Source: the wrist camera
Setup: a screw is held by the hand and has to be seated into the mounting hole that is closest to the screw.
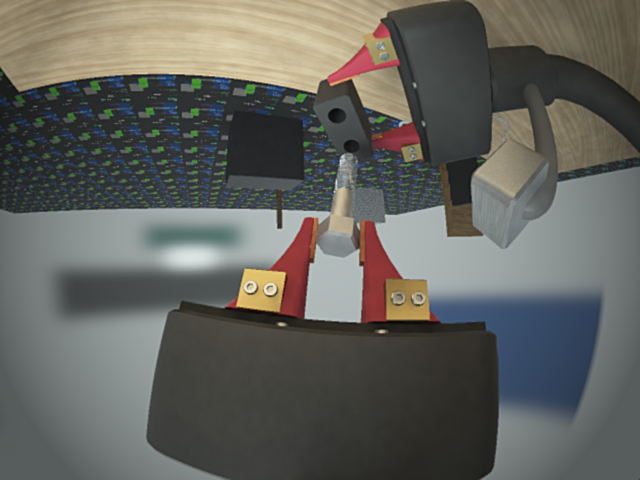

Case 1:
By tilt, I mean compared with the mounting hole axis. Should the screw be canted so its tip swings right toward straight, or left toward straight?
Left

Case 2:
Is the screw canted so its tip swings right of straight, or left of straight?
Right

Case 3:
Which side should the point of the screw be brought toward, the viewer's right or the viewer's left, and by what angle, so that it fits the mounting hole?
The viewer's left, 3°

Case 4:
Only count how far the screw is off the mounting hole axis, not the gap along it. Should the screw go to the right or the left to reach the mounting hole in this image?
The right

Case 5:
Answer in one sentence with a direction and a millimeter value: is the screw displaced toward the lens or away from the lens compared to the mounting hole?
It is displaced 7.9 mm toward the lens.

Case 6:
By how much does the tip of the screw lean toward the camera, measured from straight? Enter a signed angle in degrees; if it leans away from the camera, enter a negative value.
-7°
